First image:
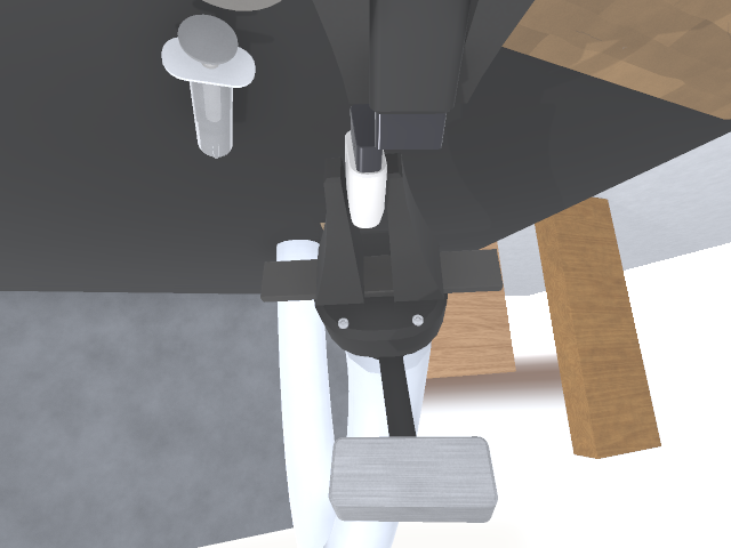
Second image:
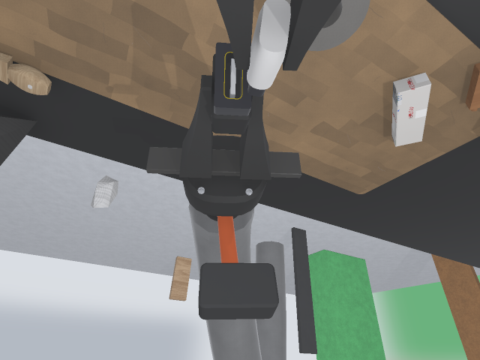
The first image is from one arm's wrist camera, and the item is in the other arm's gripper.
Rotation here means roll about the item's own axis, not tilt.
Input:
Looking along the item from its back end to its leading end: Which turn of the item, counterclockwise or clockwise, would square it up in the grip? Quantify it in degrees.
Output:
Counterclockwise, 7 degrees
